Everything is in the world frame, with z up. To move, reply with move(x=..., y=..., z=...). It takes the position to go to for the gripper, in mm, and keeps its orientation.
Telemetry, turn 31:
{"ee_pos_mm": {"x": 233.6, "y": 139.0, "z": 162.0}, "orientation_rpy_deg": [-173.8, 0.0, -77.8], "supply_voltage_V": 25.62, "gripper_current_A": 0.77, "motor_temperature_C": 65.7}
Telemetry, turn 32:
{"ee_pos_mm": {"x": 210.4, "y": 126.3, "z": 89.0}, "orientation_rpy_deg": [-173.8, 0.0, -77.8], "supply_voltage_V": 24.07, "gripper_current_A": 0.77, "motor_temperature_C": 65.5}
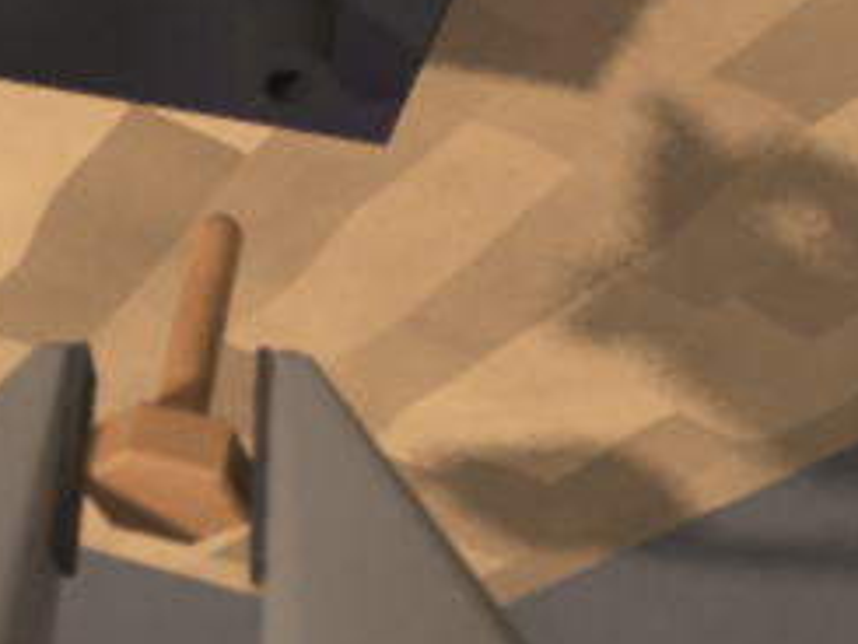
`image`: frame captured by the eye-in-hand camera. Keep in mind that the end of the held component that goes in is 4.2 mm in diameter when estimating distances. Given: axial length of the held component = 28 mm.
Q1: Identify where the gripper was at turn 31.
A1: {"x": 233.6, "y": 139.0, "z": 162.0}
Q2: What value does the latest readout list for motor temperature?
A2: 65.5 C
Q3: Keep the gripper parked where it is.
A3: move(x=210.4, y=126.3, z=89.0)
